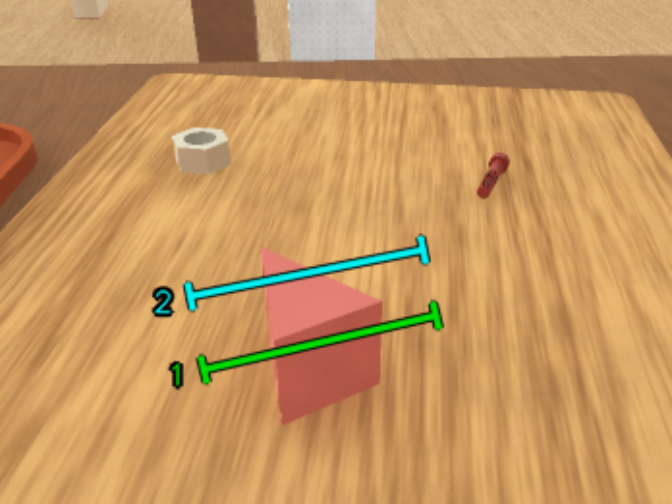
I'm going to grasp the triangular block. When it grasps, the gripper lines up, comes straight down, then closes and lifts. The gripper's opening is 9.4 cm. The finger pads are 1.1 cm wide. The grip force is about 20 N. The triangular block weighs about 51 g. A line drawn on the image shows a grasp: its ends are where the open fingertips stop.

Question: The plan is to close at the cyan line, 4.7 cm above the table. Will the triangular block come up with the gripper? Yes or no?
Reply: No
